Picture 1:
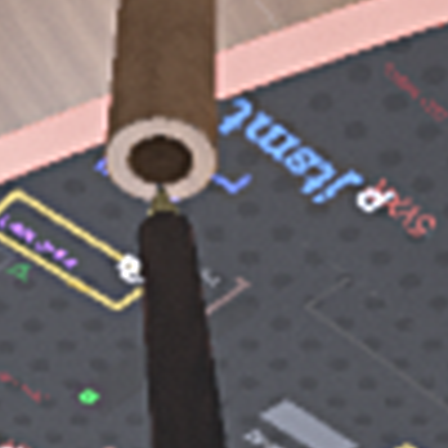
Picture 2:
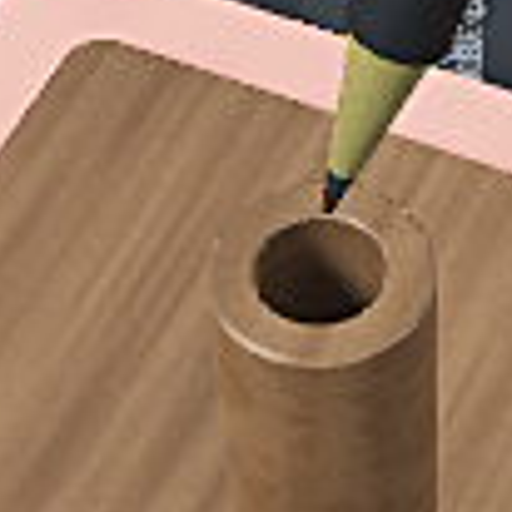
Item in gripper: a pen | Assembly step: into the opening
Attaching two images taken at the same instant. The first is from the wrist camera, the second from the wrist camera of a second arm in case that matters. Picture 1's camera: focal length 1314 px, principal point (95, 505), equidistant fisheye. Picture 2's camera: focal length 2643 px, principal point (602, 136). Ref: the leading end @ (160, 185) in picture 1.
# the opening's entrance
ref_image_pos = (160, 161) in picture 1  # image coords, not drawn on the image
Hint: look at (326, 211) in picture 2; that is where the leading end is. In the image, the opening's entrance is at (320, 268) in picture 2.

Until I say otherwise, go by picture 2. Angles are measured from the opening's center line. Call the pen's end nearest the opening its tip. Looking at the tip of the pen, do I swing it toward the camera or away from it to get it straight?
Away
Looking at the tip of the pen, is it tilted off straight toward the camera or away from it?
Toward
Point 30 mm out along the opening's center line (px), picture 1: (153, 313)
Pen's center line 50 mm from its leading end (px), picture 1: (180, 363)
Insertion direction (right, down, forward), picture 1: [0.06, -0.83, 0.56]
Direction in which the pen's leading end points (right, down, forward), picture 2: [-0.34, 0.72, 0.61]
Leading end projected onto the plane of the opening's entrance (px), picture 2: (329, 264)
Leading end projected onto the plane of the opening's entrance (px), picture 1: (161, 157)
